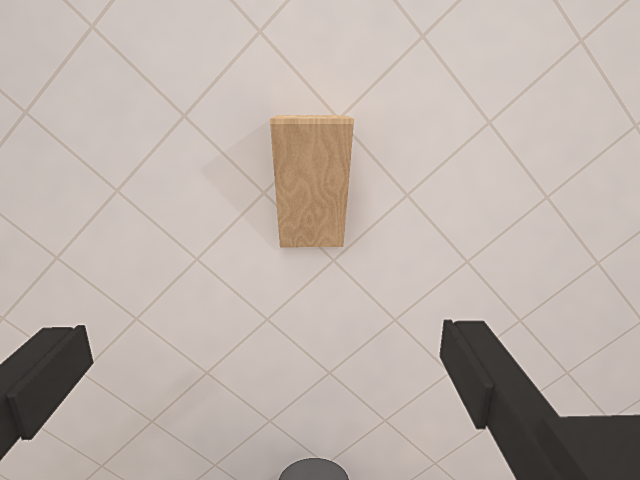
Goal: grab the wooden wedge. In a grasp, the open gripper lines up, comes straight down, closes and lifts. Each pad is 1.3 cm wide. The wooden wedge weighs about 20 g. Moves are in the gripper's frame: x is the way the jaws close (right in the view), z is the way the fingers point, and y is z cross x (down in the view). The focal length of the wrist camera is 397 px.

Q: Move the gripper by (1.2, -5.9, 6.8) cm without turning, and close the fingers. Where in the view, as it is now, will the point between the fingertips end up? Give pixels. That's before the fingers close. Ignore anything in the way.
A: (307, 113)

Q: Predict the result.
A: It's held firmly, and lifts cleanly.
